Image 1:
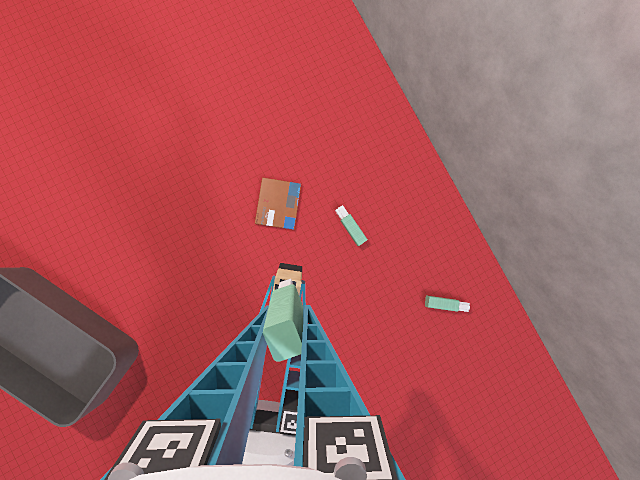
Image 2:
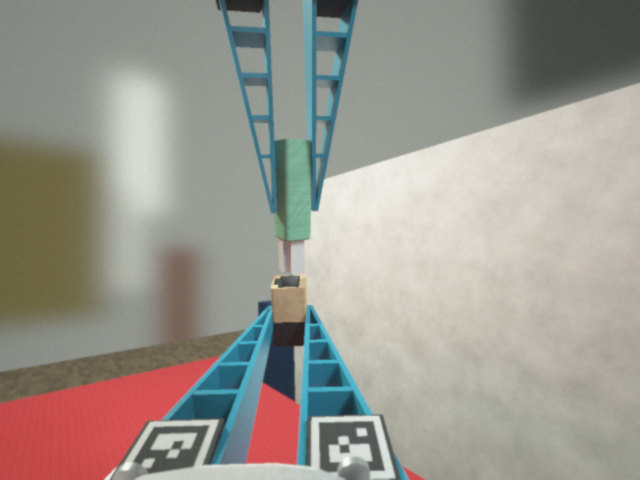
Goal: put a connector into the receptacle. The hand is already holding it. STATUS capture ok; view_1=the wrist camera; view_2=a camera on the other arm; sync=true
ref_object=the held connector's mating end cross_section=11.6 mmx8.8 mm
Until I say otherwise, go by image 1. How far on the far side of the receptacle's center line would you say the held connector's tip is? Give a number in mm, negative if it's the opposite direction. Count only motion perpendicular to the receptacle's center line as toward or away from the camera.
-3.3

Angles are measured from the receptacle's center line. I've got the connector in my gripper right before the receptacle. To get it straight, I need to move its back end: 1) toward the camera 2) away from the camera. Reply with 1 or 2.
2

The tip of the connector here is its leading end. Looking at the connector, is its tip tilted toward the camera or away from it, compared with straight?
away

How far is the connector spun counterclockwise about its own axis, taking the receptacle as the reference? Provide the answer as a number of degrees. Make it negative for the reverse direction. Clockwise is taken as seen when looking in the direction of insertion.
29

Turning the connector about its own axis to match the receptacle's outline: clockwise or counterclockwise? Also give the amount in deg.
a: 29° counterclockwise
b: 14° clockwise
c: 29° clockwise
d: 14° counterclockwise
c
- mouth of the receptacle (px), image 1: (286, 292)
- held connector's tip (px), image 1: (288, 289)
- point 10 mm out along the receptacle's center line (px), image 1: (284, 299)
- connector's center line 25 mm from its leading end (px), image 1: (287, 308)
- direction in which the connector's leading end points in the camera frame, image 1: [-0.06, -0.20, 0.98]
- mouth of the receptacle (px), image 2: (289, 281)
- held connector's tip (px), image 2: (292, 269)
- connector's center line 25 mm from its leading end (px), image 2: (292, 215)
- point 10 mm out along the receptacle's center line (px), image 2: (288, 260)
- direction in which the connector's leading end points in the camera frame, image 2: [-0.01, 0.98, 0.22]
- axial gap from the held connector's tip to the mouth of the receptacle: 4.4 mm
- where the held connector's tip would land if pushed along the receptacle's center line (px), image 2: (292, 278)
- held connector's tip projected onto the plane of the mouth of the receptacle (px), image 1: (289, 286)
